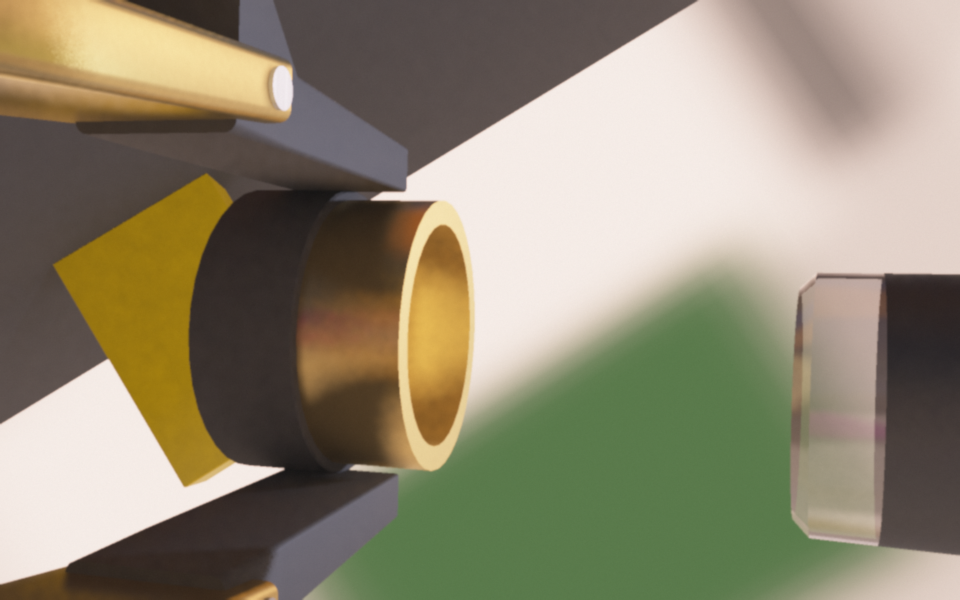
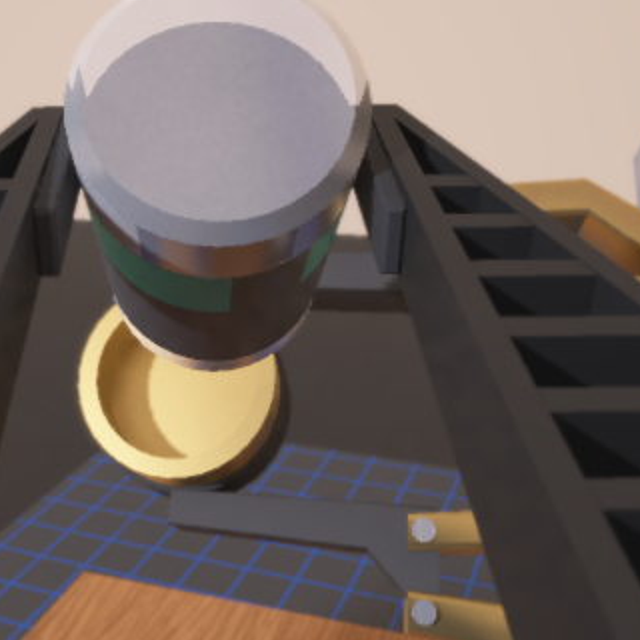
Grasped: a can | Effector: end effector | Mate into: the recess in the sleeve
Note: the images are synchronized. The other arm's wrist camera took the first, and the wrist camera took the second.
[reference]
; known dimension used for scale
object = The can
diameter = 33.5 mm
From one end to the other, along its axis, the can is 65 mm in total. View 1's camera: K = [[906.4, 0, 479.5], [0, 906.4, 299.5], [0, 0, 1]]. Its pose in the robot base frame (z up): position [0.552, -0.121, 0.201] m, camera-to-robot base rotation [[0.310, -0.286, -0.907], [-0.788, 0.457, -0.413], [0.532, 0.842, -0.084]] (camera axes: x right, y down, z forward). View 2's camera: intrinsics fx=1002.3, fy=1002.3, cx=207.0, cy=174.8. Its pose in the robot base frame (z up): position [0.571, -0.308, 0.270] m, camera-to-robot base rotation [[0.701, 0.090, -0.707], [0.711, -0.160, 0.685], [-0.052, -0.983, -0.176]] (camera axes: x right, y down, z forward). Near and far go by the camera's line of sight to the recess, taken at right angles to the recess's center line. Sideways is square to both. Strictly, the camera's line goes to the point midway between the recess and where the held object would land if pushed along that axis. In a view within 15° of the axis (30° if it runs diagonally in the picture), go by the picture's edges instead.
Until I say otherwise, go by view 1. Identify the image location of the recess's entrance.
(442, 334)
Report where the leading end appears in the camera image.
(797, 402)
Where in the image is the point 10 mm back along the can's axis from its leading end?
(882, 407)
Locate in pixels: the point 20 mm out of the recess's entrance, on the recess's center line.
(568, 340)
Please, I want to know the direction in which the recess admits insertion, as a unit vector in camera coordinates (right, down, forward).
[-0.97, -0.03, 0.24]
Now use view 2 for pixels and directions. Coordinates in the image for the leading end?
(213, 274)
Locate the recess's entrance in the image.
(176, 375)
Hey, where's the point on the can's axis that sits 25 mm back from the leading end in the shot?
(214, 221)
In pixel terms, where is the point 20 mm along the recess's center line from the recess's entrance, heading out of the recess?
(159, 352)
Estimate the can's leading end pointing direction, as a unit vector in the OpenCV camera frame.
[0.00, 0.39, 0.92]
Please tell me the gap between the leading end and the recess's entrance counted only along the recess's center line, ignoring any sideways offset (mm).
52.0
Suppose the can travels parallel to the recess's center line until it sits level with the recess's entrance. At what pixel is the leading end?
(245, 350)
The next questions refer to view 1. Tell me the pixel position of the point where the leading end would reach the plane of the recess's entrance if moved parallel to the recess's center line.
(412, 381)
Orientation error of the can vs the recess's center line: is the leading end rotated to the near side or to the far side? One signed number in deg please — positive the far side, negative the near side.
8
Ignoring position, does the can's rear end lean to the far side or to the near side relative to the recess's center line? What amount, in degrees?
8° to the near side
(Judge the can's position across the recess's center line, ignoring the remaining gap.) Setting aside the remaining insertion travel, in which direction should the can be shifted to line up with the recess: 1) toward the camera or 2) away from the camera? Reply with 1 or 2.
2
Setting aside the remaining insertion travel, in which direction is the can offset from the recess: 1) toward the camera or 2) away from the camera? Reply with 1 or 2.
1
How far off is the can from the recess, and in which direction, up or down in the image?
7.1 mm down
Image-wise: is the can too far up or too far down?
Too far down
